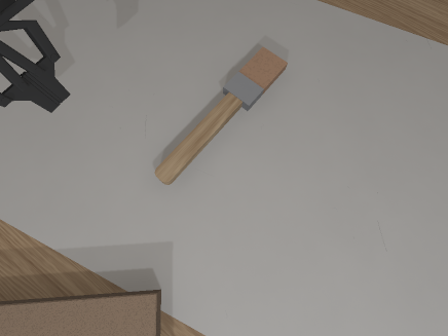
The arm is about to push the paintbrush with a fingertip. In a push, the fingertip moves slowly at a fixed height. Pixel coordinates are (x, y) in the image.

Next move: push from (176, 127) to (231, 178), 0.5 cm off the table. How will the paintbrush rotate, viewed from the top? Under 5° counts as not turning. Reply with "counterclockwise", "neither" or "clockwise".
counterclockwise
